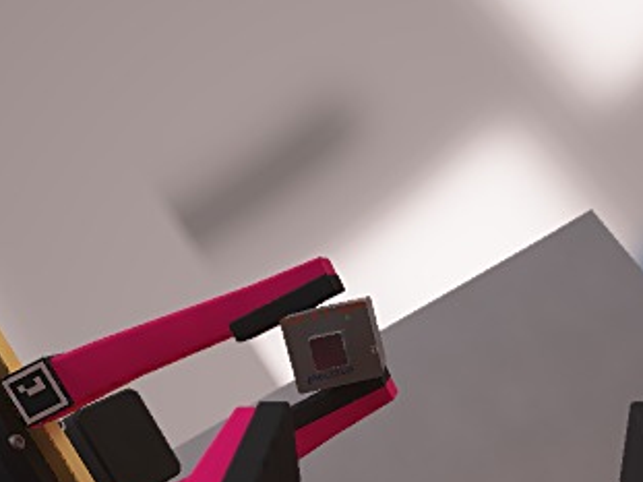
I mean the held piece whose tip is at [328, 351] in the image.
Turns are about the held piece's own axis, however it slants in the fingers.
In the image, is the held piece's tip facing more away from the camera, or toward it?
Toward
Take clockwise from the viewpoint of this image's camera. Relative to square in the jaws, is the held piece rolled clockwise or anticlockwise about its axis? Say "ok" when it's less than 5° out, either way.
Clockwise
